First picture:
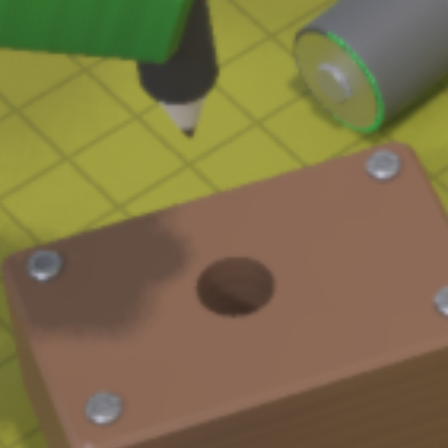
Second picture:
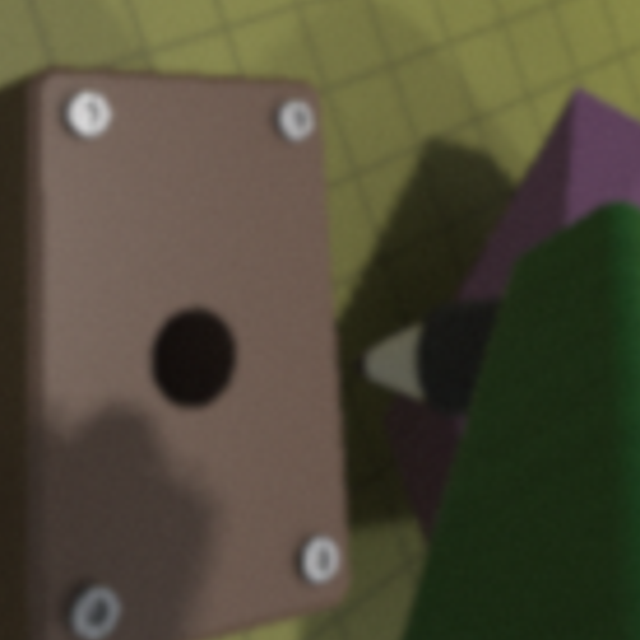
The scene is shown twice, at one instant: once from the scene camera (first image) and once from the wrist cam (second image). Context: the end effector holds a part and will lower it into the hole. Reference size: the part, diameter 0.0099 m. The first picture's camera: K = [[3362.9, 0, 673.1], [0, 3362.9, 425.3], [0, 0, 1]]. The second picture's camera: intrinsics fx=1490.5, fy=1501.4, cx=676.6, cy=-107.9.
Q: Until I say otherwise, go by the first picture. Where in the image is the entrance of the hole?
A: x=235, y=286

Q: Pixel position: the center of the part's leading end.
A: x=189, y=135

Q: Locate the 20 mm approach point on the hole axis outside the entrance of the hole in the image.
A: x=224, y=186

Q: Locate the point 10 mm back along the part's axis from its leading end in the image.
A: x=181, y=86

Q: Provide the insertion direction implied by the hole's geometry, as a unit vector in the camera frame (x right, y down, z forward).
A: [-0.03, 0.61, 0.79]

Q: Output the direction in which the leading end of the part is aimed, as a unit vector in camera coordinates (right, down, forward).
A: [-0.02, 0.52, 0.85]

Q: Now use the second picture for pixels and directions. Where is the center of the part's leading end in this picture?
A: x=354, y=365

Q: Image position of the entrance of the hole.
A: x=194, y=357

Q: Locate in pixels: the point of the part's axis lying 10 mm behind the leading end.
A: x=431, y=360

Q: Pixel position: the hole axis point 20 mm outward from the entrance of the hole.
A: x=306, y=338

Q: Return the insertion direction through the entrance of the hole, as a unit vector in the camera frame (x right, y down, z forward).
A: [-0.75, 0.28, 0.60]

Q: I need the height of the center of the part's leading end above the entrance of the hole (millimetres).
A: 29.4

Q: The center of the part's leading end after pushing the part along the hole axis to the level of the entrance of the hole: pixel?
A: x=181, y=391

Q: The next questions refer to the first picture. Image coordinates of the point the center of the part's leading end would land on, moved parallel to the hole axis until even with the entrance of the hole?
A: x=208, y=284

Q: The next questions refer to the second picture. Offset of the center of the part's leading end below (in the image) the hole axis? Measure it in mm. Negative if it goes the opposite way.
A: 3.2

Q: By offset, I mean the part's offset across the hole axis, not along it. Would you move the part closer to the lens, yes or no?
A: No

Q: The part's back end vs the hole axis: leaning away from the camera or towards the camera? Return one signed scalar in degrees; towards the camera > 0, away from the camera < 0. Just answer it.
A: -5.4
